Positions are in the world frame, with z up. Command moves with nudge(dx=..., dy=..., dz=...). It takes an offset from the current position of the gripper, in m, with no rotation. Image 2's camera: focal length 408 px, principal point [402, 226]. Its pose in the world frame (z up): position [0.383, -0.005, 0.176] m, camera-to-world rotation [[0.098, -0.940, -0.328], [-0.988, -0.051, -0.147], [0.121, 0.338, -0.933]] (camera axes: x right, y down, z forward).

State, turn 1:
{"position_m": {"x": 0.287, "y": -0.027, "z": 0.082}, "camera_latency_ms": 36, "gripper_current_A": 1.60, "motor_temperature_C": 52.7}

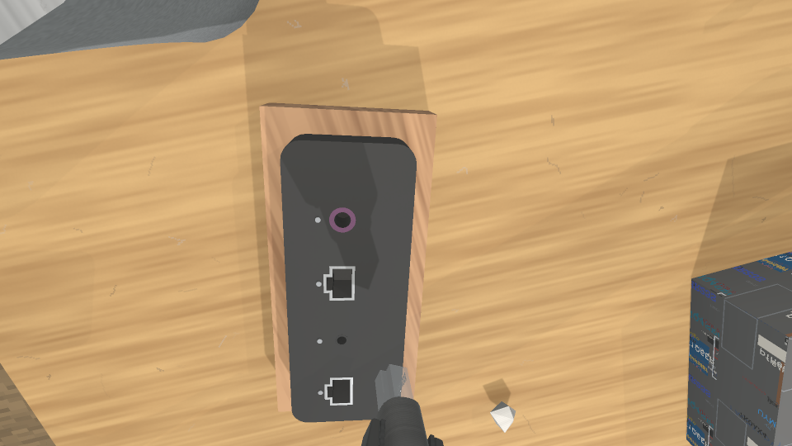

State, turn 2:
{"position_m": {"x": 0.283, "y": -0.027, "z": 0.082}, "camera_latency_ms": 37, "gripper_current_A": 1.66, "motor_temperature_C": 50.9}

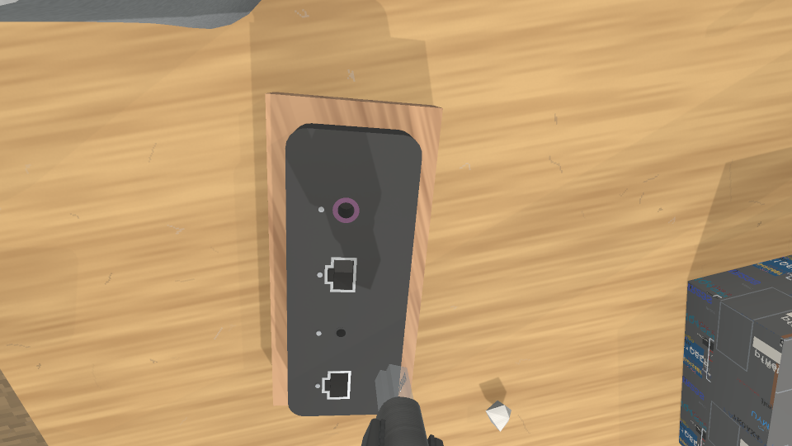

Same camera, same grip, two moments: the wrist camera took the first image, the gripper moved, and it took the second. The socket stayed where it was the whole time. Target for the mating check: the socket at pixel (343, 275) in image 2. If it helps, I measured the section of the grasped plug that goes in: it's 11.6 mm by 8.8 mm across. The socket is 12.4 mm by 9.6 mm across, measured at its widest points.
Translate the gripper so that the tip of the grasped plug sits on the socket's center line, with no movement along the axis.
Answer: nudge(dx=0.027, dy=0.019, dz=0.000)
